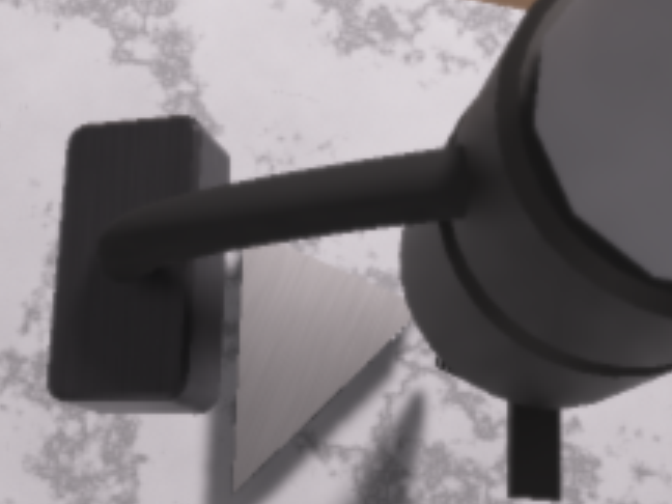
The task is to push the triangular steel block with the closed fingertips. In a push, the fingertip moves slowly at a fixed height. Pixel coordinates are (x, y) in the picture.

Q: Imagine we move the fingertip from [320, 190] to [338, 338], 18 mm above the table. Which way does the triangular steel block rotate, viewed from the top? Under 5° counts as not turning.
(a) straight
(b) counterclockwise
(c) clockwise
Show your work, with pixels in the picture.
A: In the picture, it goes mostly down.
The center of mass is at [298, 346]. Projected to the push's height, it's at [299, 342].
The push's line passes right of the center of mass.
Pushing down, right of the center of mass, turns it clockwise.
Answer: c
